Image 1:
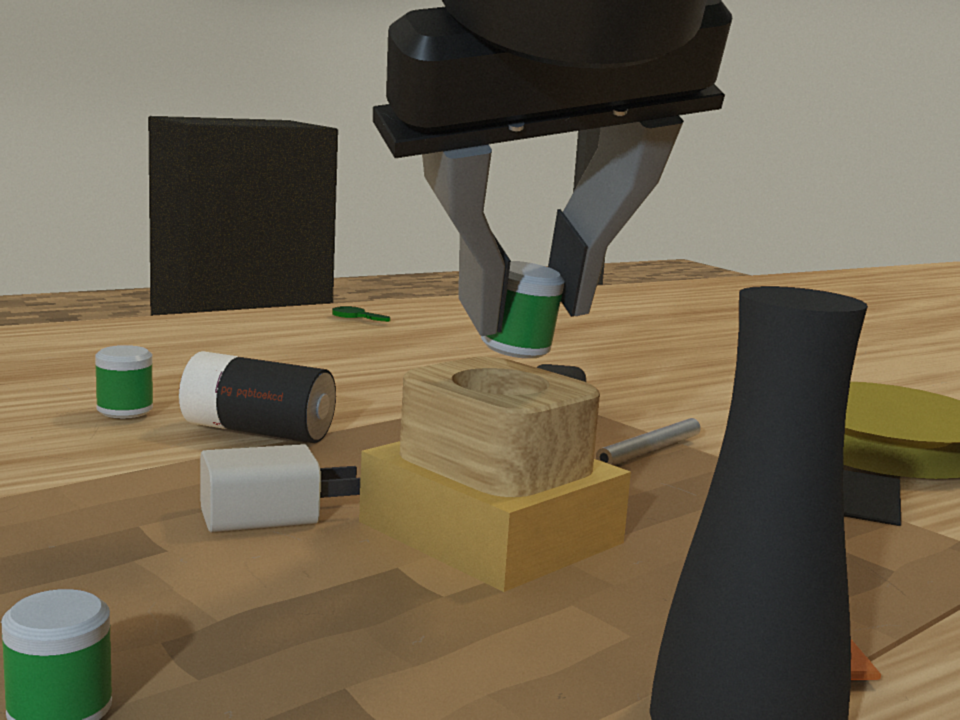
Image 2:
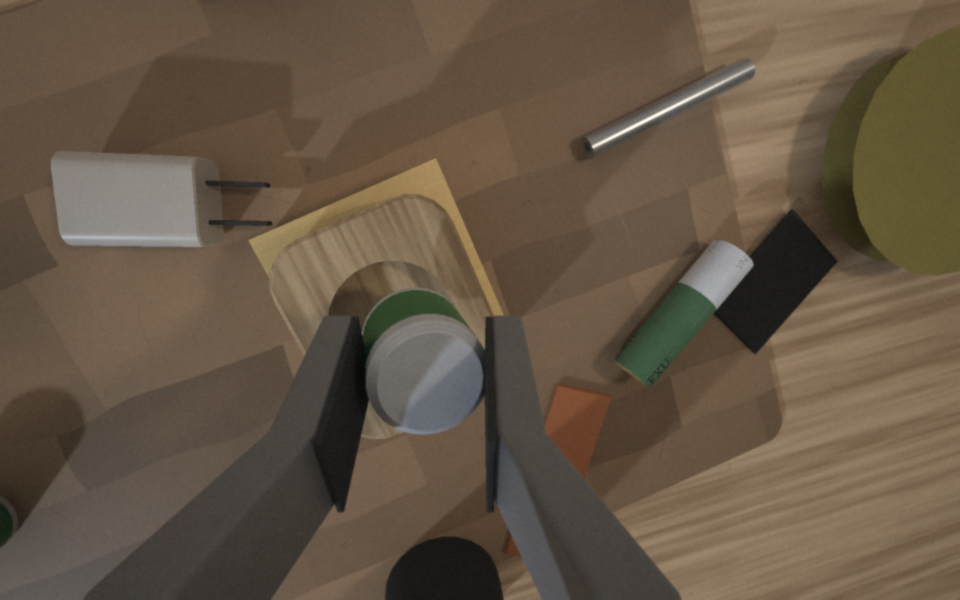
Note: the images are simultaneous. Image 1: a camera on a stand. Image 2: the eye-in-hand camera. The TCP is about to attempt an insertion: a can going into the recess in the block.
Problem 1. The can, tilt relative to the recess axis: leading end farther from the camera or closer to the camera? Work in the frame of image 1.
farther
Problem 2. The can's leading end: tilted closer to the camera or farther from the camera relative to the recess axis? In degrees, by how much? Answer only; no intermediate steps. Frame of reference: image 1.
farther, 3 deg
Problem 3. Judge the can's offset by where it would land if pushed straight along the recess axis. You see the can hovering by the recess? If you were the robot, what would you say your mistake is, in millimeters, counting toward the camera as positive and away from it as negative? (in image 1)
-2 mm
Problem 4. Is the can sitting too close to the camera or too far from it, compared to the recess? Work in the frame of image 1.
Too far
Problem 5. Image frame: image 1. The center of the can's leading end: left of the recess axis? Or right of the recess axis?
right
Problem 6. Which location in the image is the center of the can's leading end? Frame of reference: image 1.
[514, 348]
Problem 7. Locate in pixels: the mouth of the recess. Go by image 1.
[500, 380]
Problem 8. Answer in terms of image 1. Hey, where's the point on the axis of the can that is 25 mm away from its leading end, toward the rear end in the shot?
[527, 280]
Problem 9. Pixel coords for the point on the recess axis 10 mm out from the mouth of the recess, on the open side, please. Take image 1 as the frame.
[502, 353]
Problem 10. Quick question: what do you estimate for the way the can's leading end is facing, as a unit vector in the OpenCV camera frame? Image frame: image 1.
[-0.17, 0.94, 0.30]
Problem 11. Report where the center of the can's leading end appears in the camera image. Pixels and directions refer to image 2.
[412, 333]
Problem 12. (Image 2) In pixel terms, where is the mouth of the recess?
[393, 324]
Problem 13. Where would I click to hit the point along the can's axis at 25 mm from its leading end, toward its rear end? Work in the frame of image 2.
[428, 374]
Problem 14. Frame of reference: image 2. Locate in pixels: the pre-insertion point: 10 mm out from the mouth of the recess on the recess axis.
[393, 333]
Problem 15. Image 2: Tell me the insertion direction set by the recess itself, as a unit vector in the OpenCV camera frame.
[-0.17, -0.19, 0.97]
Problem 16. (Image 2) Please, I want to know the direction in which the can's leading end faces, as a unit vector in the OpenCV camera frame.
[-0.25, -0.28, 0.93]
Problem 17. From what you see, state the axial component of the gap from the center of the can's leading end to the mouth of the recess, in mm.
12 mm
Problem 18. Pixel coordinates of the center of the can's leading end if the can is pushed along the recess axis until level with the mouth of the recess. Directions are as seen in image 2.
[410, 323]
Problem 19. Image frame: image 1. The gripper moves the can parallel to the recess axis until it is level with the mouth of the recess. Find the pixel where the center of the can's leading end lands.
[512, 380]
